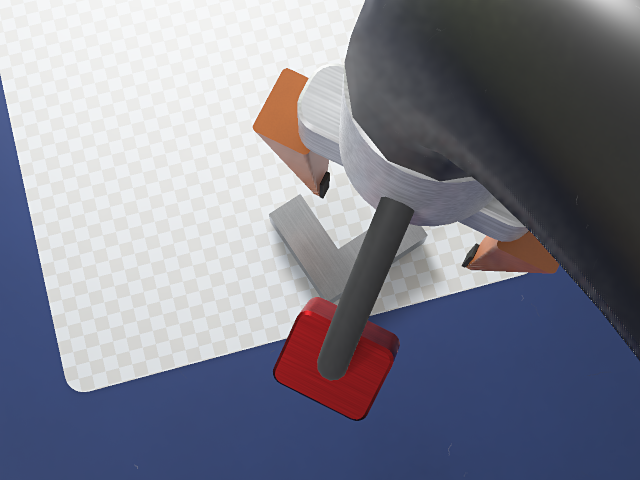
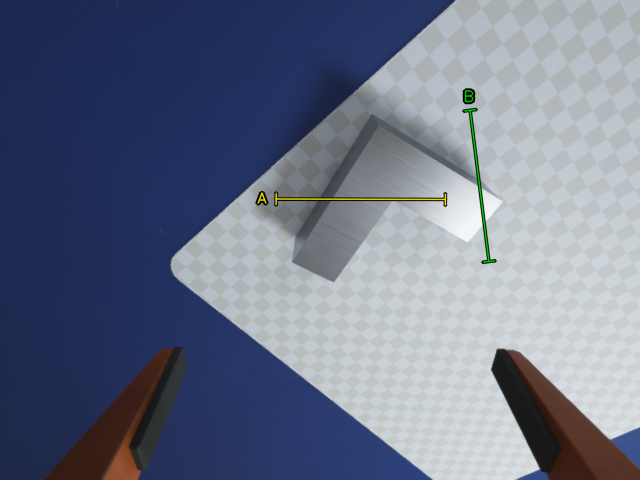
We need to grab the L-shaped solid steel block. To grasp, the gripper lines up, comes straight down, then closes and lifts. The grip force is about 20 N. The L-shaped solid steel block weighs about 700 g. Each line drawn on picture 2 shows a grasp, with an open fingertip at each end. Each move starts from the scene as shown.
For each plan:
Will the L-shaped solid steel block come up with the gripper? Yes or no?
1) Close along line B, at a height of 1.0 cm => No
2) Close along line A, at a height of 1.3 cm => No
